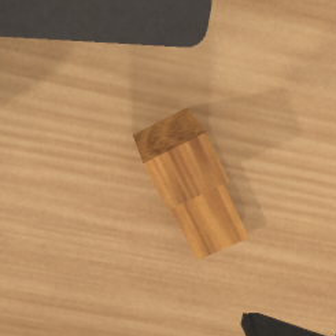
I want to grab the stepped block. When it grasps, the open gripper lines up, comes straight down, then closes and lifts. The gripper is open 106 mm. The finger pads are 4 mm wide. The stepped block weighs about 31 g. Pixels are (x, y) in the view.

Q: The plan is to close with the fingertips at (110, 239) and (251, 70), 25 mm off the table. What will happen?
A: It's held firmly, and lifts cleanly.
